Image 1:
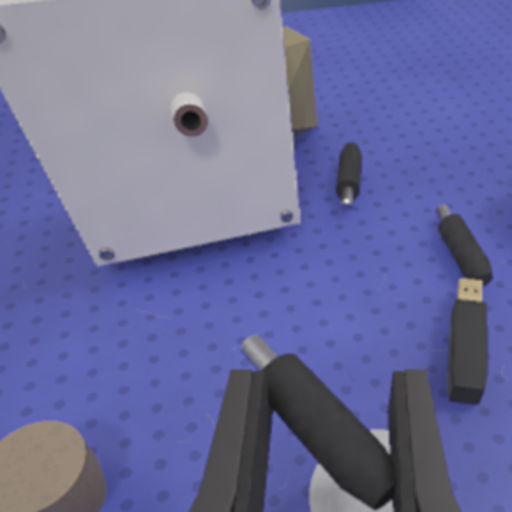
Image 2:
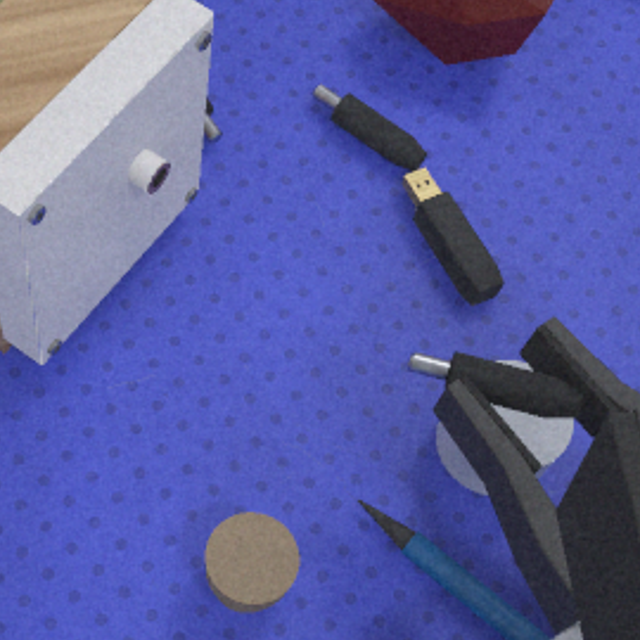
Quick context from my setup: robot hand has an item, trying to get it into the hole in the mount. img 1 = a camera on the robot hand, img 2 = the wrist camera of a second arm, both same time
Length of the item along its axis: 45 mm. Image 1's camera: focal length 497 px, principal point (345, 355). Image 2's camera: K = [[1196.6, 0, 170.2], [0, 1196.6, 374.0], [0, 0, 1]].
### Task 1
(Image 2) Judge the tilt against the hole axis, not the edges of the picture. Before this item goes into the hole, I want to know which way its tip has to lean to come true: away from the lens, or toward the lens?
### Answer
Away from the lens
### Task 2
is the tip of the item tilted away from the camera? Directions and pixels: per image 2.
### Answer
no
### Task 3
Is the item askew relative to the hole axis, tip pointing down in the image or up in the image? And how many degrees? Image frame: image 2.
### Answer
down, 18.8 deg
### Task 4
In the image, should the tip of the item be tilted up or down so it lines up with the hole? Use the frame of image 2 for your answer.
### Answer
up
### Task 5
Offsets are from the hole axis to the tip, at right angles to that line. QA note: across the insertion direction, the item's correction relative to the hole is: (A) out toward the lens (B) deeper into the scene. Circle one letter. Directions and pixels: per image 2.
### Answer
A
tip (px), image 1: (249, 342)
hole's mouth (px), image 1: (191, 120)
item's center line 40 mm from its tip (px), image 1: (369, 475)
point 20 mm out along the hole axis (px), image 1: (201, 155)
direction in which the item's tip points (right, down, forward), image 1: [-0.63, -0.61, 0.48]
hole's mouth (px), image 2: (159, 178)
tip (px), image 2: (409, 360)
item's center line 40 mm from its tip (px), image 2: (559, 400)
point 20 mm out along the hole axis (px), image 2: (217, 216)
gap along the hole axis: 85 mm
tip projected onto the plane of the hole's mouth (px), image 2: (156, 194)
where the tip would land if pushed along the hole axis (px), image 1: (193, 142)
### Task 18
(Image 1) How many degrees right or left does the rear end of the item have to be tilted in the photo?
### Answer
20.9° left.
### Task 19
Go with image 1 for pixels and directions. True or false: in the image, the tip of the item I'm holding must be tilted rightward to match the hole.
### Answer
True
